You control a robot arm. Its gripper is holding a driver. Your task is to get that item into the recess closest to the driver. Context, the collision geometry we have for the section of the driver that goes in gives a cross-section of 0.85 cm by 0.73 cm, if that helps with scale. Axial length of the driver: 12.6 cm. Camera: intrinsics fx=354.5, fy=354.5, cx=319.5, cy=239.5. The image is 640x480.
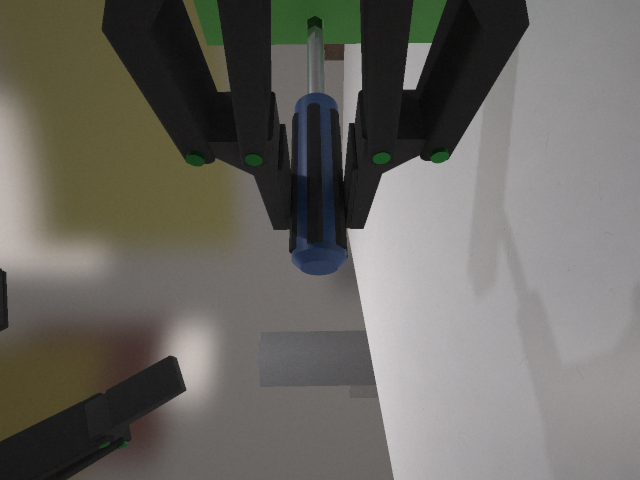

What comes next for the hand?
It's lined up and straight, so slide it straight in.

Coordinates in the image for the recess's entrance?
(314, 24)

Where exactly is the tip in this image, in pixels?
(315, 33)

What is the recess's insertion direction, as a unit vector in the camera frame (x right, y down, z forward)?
[-0.01, -0.89, 0.45]

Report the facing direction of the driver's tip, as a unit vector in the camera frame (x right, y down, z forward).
[-0.02, -0.89, 0.46]

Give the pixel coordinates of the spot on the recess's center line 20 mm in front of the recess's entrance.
(315, 50)

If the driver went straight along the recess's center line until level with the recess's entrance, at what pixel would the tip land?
(315, 24)

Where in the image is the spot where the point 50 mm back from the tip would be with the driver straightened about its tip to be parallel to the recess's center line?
(316, 106)
